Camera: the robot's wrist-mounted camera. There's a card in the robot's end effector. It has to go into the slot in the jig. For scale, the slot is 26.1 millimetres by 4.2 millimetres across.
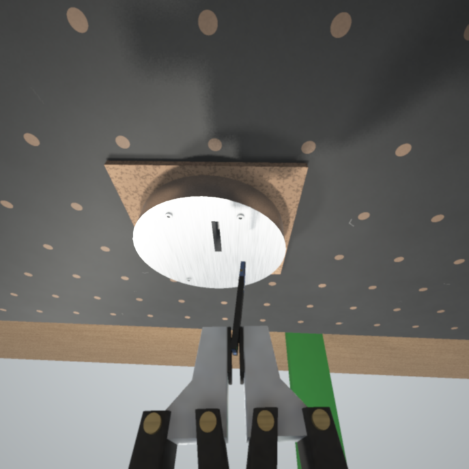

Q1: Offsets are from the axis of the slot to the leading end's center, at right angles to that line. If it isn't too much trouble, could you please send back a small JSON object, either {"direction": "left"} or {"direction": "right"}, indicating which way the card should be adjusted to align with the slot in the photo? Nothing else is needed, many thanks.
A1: {"direction": "left"}
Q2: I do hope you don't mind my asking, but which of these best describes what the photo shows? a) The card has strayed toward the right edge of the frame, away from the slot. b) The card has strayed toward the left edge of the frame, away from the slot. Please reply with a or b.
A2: a
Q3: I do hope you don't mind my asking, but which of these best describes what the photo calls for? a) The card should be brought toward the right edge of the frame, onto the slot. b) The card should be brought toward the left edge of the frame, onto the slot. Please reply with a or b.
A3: b
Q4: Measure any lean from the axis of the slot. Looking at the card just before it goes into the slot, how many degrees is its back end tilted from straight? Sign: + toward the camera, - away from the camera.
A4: -9°
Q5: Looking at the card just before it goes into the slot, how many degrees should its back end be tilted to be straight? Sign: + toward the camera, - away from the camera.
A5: +9°
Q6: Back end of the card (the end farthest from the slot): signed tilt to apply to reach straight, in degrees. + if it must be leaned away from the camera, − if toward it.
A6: -9°
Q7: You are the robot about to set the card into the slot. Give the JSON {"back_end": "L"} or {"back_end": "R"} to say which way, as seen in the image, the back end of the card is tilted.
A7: {"back_end": "L"}
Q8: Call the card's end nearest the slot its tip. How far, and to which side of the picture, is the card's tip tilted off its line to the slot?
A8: 4° to the right
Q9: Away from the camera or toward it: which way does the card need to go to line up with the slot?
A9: away
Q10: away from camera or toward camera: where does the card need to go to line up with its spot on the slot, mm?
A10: away from camera, 9.2 mm
